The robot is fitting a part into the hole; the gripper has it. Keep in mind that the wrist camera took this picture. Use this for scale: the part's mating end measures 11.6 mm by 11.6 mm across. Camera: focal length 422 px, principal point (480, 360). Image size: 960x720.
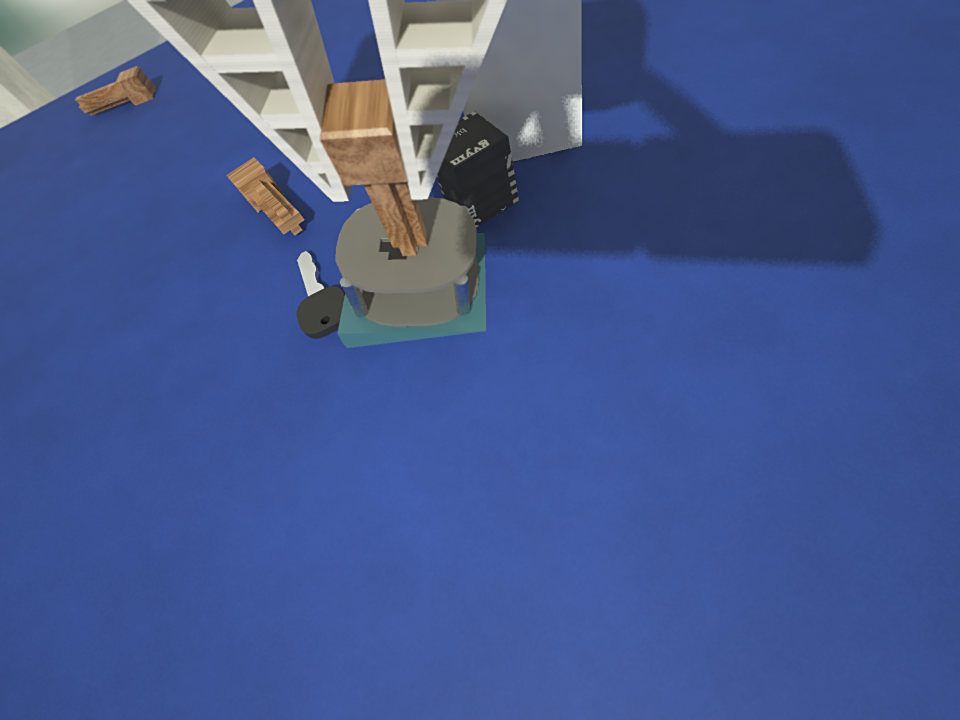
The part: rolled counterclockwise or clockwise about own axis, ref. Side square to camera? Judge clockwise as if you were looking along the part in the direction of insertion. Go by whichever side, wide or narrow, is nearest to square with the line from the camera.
clockwise
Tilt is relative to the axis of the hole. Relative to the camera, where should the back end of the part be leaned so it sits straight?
Away from the camera
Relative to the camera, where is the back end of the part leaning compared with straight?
Toward the camera
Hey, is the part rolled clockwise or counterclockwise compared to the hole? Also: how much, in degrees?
0°
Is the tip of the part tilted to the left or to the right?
The tip is tilted to the right.
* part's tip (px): (410, 240)
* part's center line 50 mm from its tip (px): (360, 113)
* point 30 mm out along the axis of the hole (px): (378, 166)
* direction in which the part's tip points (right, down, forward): [0.07, 0.31, 0.95]
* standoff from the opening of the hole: 1 mm
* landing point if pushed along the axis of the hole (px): (410, 243)
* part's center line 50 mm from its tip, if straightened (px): (374, 85)
